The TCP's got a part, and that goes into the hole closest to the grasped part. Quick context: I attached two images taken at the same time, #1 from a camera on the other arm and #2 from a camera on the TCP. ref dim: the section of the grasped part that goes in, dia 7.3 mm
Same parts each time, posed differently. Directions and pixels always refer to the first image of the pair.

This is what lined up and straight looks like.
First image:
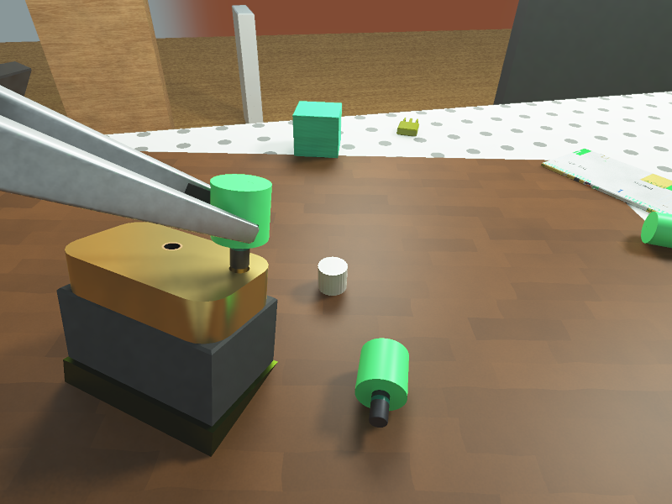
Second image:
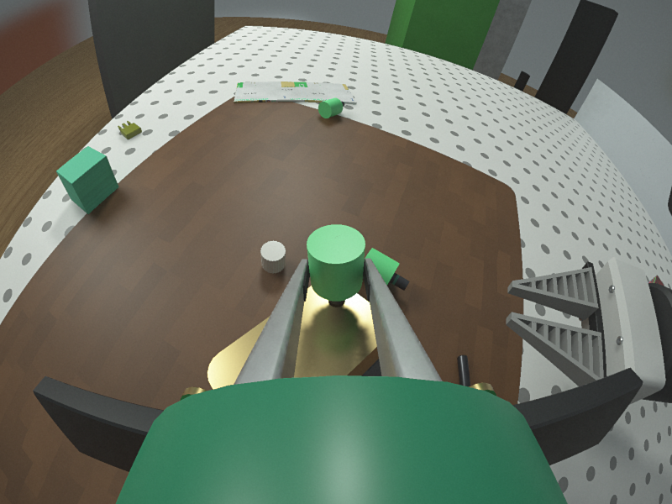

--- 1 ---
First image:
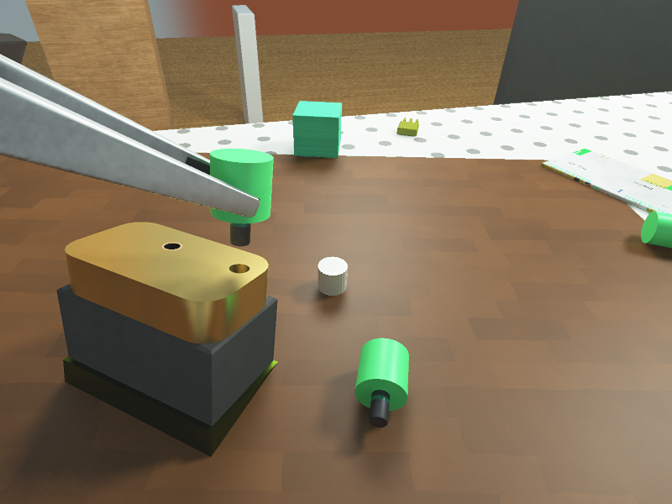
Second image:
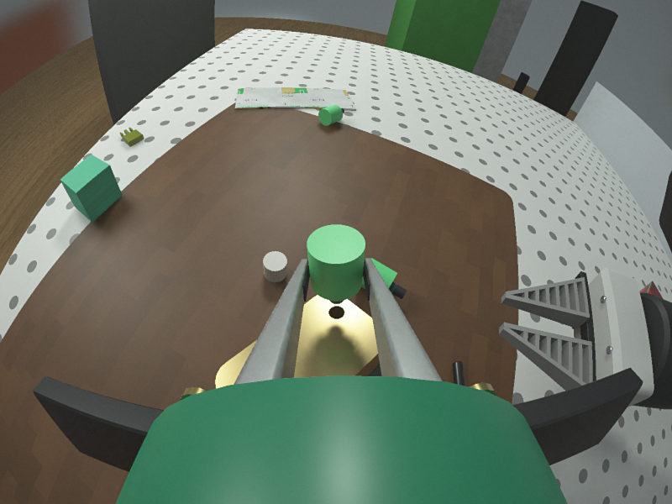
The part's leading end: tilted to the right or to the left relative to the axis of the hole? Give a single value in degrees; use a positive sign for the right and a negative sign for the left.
0
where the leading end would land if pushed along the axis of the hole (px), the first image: (239, 268)

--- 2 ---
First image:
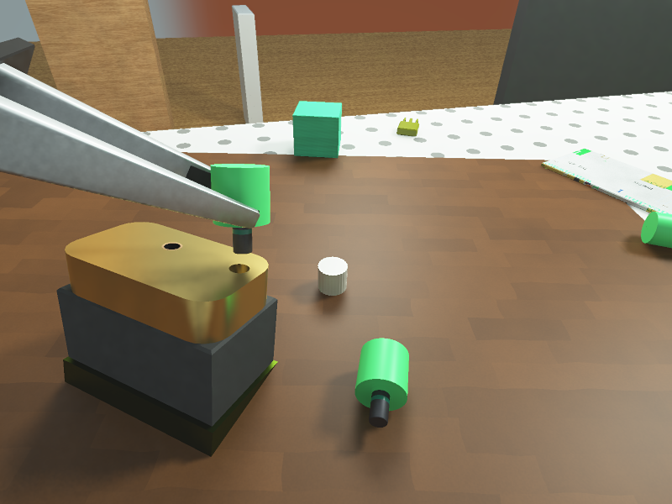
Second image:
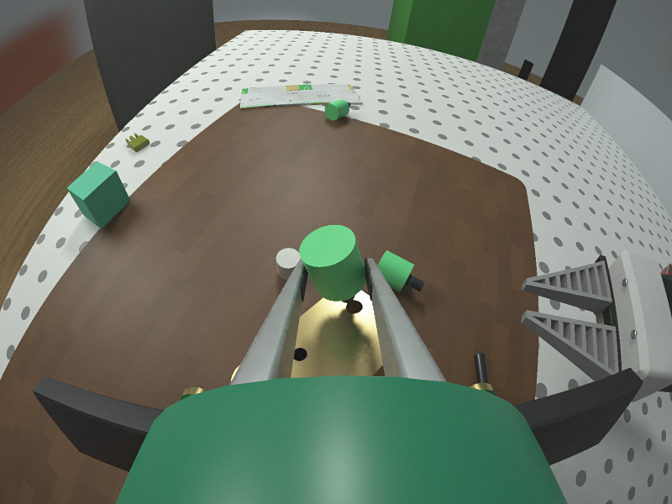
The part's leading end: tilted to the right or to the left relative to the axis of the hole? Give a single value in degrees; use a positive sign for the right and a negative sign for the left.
3
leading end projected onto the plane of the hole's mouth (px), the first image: (242, 264)

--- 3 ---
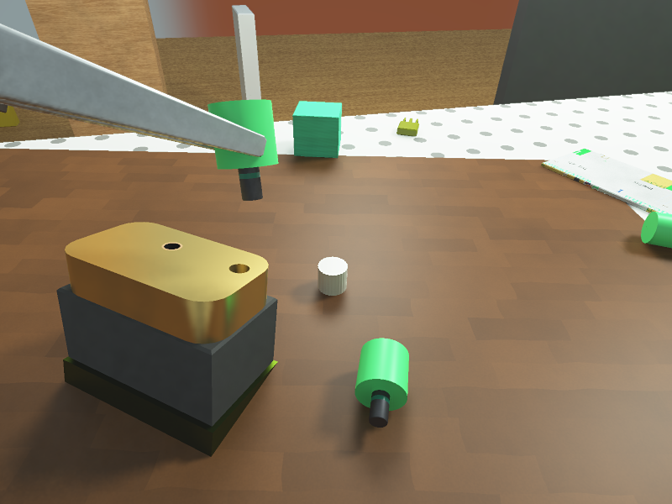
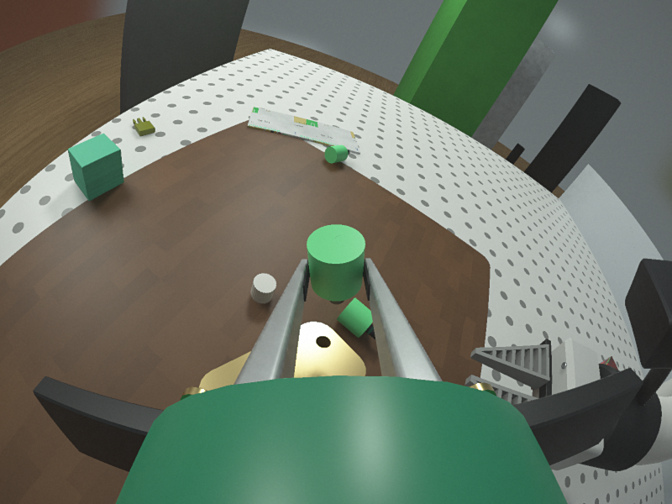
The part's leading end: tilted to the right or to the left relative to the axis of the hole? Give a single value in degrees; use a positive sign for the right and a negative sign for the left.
9
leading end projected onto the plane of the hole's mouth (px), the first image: (250, 268)
